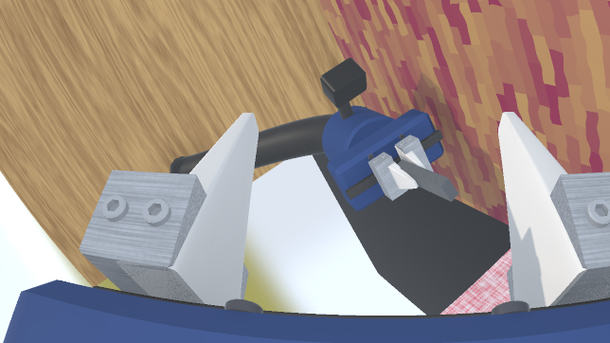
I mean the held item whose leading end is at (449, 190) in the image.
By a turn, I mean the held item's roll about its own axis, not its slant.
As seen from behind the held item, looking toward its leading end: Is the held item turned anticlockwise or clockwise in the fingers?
Clockwise
